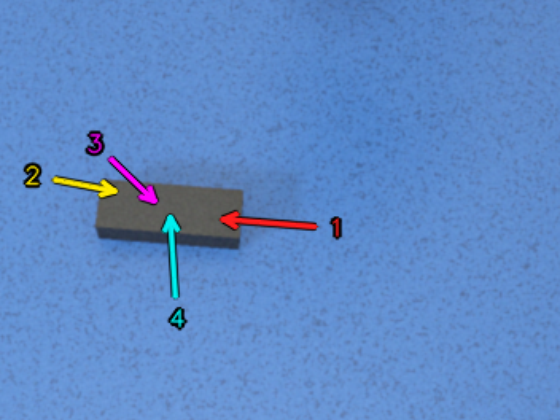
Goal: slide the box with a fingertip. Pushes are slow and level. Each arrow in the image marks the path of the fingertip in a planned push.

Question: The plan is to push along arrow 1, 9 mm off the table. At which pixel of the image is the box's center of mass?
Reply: [170, 214]

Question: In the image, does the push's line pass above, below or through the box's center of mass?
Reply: Through it

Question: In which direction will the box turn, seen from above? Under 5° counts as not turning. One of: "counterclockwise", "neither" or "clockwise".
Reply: neither
